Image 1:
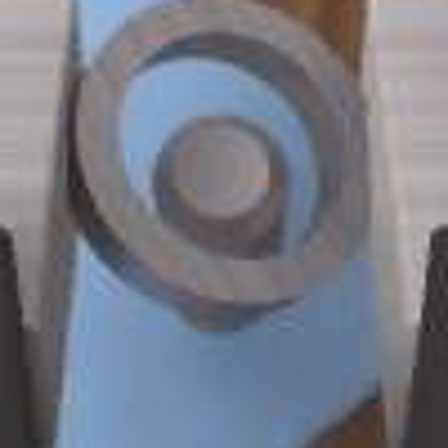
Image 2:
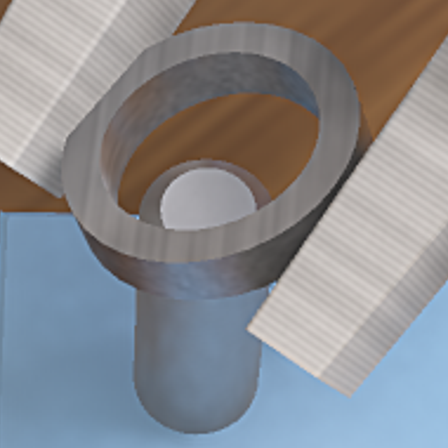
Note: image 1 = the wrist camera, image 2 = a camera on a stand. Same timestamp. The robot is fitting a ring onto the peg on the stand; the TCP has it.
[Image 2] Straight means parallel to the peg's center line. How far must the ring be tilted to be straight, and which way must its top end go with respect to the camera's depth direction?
11 degrees, top end toward the camera
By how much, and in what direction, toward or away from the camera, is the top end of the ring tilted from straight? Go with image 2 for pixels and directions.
11° away from the camera
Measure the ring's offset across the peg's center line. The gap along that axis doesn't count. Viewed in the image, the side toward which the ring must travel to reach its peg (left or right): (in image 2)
Left
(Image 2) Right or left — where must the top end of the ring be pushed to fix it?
It must be pushed to the right.
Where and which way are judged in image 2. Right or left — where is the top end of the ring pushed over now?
It is pushed over to the left.
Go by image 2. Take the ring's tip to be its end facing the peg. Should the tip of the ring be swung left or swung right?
It should be swung left.
